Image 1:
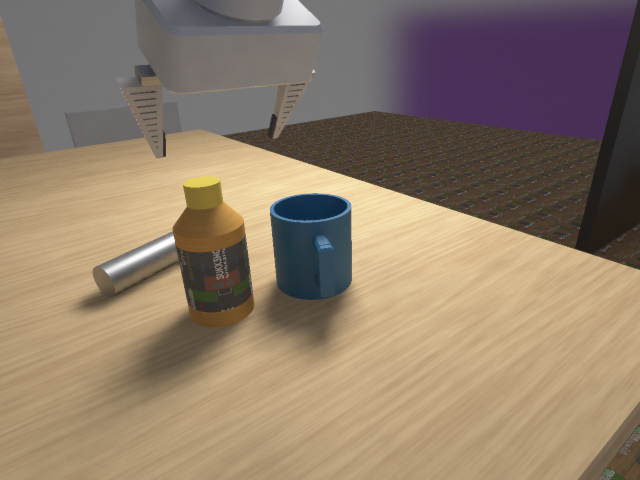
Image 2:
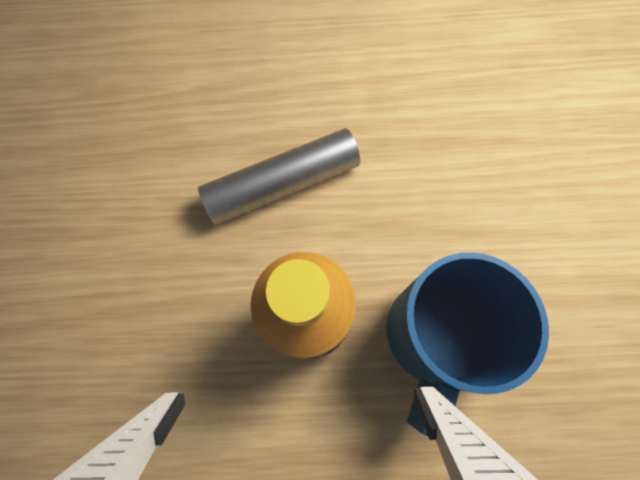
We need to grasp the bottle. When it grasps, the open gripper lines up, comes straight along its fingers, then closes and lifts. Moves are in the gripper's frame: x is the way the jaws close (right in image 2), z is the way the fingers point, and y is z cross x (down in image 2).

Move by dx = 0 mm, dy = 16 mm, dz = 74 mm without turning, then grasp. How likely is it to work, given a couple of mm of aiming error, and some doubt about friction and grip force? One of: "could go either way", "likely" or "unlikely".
unlikely

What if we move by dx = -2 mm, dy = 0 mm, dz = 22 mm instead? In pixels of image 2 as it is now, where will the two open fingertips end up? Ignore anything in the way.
[200, 362] and [393, 358]

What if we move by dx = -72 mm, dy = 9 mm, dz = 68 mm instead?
[95, 334] and [238, 331]

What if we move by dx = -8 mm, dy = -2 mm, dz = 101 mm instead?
[234, 288] and [358, 285]

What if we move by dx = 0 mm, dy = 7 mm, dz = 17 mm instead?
[203, 387] and [402, 382]
